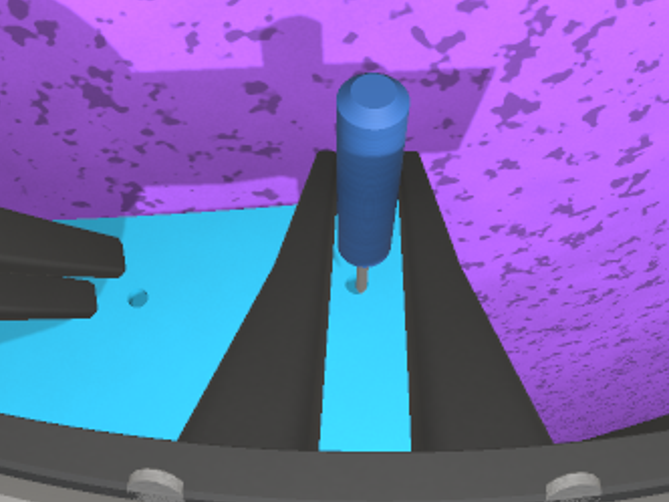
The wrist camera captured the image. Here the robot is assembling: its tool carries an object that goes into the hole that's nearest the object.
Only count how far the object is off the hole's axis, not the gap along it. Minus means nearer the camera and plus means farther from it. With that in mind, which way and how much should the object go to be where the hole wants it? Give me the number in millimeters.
+4.8 mm

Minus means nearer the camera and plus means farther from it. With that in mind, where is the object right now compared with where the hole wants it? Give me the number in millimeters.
-4.8 mm

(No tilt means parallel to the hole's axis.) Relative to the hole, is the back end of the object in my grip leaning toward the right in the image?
Yes

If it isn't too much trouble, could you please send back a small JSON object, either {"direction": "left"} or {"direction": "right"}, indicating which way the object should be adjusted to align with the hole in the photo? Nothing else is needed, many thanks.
{"direction": "left"}

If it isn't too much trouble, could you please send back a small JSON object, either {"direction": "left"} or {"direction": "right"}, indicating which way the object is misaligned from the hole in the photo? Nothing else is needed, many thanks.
{"direction": "right"}

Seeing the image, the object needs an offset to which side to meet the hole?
The left
